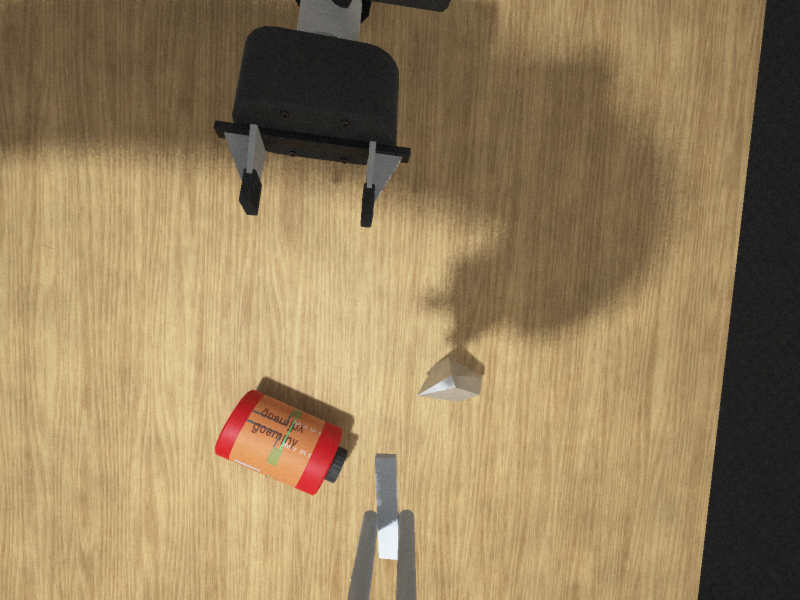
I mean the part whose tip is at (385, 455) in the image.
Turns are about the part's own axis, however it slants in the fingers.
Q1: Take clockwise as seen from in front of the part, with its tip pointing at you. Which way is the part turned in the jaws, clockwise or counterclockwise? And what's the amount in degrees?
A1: 8 degrees clockwise
